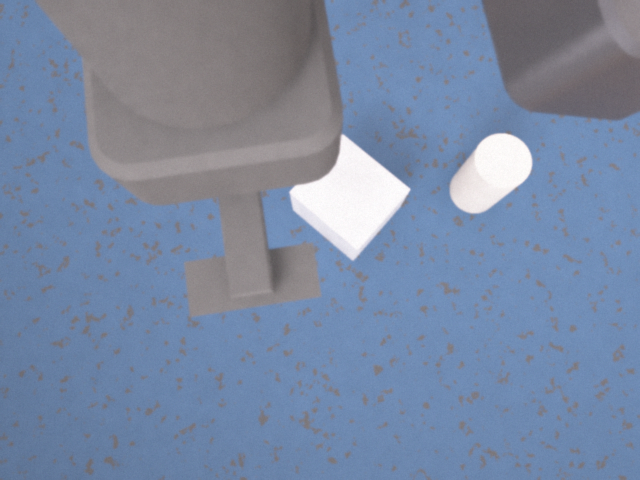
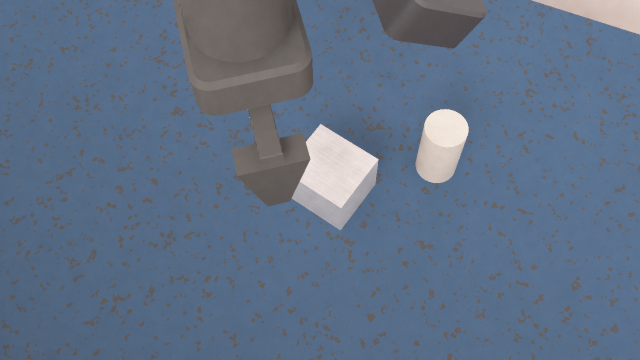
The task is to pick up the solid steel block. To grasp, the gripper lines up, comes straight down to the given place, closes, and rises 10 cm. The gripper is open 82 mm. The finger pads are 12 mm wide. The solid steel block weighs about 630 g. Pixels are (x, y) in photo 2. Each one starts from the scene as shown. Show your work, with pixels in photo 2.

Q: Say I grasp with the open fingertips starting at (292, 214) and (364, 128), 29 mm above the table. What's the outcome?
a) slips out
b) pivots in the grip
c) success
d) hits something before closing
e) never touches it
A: Way in: clear.
The fingers overlap it by 10 mm from their tips.
Width at the pads: 43 mm
Once gripped, the pads press on it head-on.
Weight: about 630 g
Center of mass: (330, 177), 1 mm horizontally from the middle of where it's gripped
The pads can hold that.
Answer: c

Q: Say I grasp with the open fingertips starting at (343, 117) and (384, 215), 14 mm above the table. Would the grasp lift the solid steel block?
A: Way in: clear.
The fingers overlap it by 25 mm from their tips.
They meet a corner or a slope.
That's too steep for friction to hold.
Answer: No
